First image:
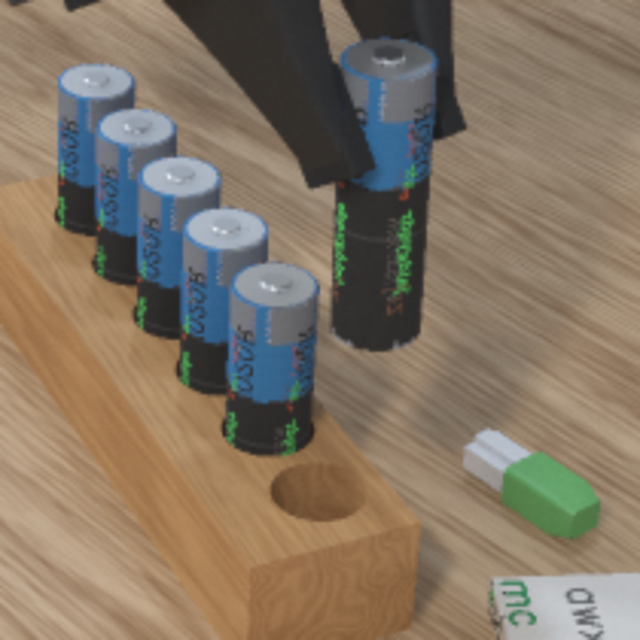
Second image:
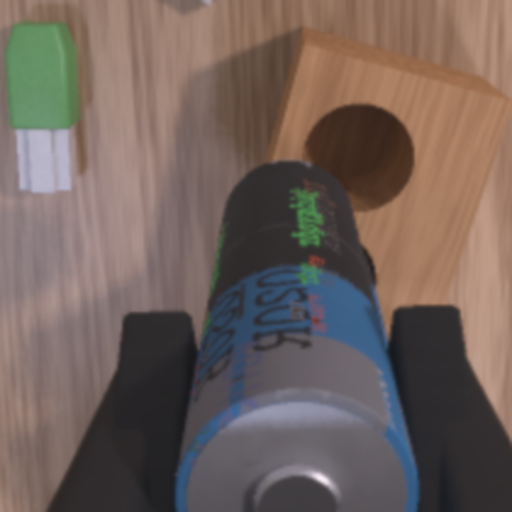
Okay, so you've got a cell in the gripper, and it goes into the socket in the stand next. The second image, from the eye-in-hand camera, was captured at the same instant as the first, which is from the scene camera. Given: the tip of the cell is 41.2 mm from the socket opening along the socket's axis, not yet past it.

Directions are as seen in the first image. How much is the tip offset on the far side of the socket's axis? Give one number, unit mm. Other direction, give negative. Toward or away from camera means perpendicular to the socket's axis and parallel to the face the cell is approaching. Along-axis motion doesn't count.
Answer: 10.1
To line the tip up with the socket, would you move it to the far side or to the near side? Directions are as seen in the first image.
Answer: Near side
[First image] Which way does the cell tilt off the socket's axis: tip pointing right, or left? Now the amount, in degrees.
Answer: 1° right
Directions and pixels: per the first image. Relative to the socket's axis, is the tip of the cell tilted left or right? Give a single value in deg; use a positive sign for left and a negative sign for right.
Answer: -1
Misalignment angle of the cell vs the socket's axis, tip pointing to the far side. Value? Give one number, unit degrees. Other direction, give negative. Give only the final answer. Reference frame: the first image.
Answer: -1
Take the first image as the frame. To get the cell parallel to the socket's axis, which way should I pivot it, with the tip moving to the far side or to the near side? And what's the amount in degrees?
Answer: 1° to the far side
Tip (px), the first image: (375, 328)
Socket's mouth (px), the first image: (318, 491)
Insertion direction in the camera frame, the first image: [-0.01, 0.84, 0.54]
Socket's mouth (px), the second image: (358, 158)
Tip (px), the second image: (288, 221)
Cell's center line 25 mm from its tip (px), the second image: (290, 285)
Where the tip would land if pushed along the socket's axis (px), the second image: (287, 157)
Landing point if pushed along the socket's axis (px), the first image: (364, 470)
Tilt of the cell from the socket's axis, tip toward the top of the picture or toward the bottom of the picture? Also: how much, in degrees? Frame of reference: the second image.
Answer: 1° up
